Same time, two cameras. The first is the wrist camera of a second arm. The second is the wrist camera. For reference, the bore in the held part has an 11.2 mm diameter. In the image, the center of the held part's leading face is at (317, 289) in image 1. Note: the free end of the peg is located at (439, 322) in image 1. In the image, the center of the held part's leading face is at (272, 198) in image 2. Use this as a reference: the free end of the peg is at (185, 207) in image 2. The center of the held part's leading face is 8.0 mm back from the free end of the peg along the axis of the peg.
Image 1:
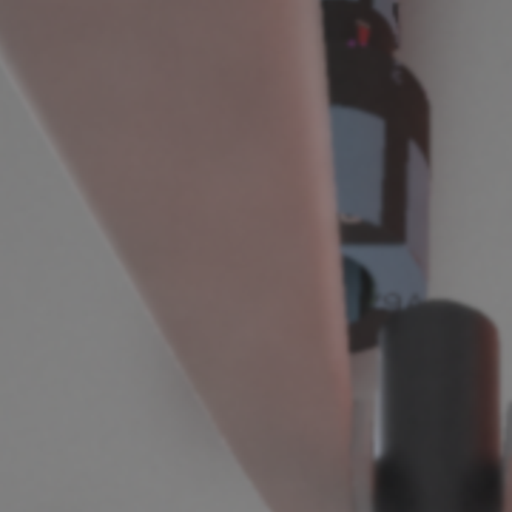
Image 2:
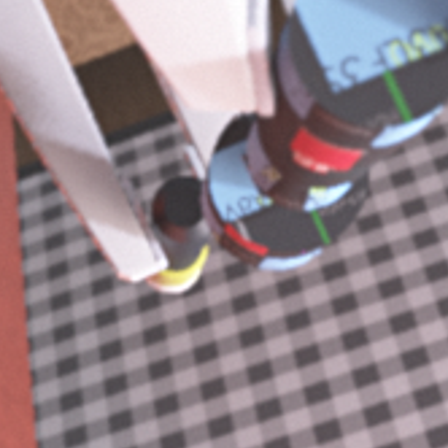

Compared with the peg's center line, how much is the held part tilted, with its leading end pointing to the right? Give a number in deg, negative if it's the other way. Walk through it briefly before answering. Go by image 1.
Leading end at (317, 289)
30 mm back along its center line: (333, 81)
If it were straight, that would be at (332, 82)
The difference has a component of 0.6 px to the right
At about 9.53 px/mm, that's 0.6 / 9.53 = 0.1 mm
Its tail end leans asin(0.1 / 30) = 0° that way
Final answer: 0

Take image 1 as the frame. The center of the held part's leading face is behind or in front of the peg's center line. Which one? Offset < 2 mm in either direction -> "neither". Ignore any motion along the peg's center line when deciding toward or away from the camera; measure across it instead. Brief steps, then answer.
Leading end at (317, 289), peg at (439, 322)
Gap along the axis ≈ 8.0 mm
Pushed straight on, it lands at (312, 355)
Its miss has a component of 38.1 px away from the viewer
Scale that way ≈ 7.17 px/mm
Offset = 38.1 / 7.17 = 5.3 mm
Final answer: Behind
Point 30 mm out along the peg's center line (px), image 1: (441, 98)
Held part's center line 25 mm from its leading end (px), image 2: (290, 172)
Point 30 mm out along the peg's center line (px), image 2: (193, 177)
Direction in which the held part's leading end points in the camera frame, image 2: [-0.12, 0.05, 0.99]
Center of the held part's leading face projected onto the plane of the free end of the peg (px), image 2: (267, 205)
